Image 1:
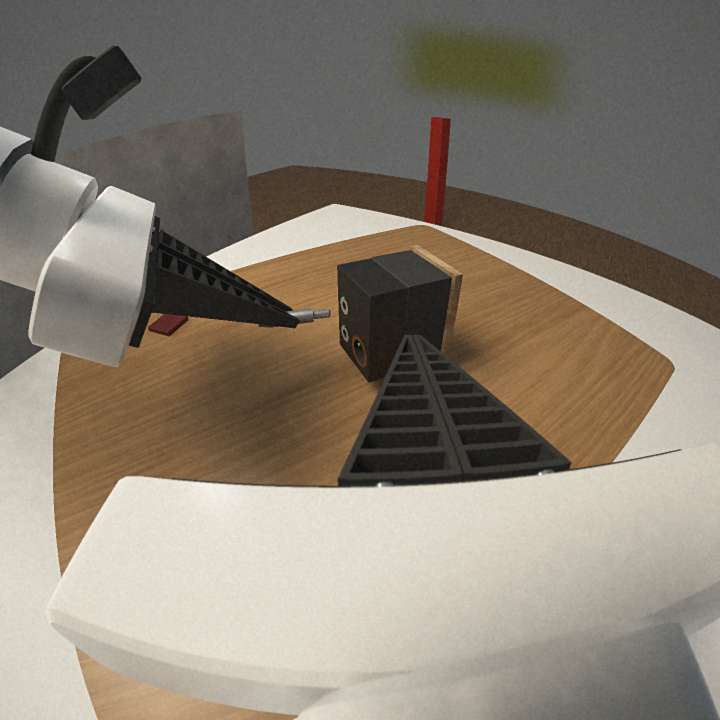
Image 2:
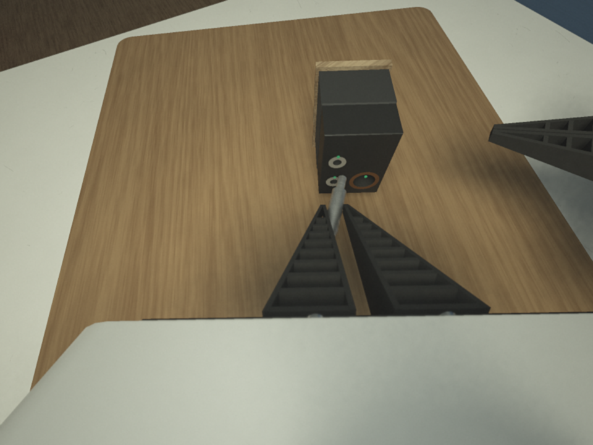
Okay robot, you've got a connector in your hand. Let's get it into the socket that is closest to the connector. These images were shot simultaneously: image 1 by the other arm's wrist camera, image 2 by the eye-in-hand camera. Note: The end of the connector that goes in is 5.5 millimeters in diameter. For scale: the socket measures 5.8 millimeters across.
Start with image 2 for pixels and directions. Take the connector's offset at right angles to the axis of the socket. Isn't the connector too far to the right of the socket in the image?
Yes
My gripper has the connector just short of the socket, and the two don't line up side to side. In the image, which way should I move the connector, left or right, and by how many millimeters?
Left, 2.4 mm
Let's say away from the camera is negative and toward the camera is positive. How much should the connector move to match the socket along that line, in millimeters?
+1.4 mm
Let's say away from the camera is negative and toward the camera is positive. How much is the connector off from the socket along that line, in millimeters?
-1.4 mm
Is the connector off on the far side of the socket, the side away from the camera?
Yes
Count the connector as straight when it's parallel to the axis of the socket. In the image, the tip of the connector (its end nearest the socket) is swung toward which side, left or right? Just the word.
right
